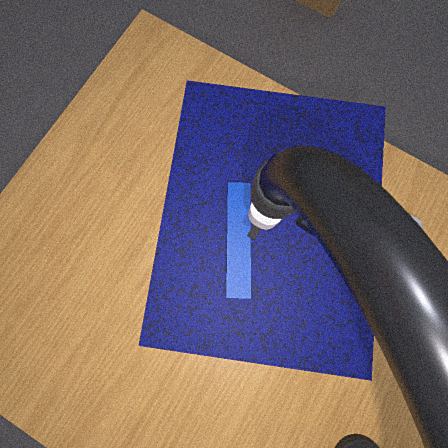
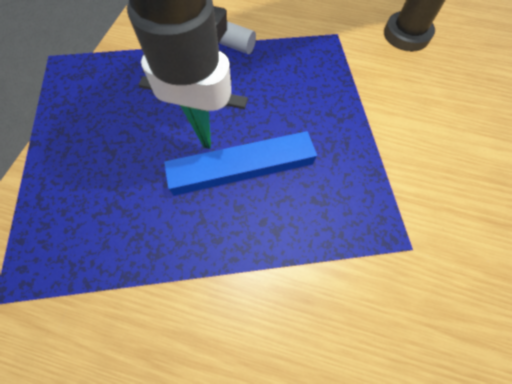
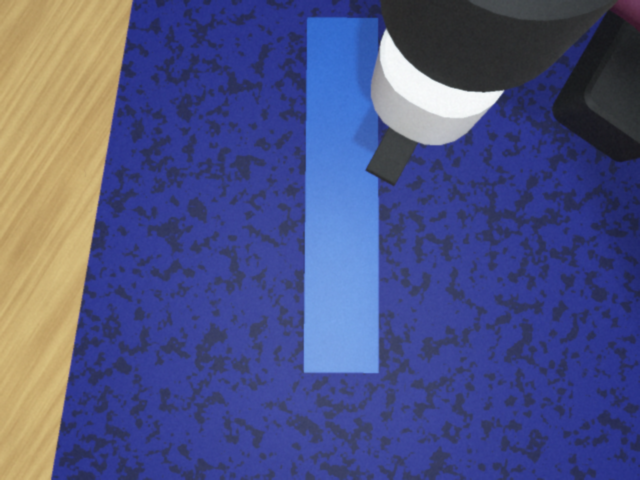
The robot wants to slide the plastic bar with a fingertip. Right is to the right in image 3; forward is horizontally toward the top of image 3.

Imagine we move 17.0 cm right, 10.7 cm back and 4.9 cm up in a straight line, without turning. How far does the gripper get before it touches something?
All the way
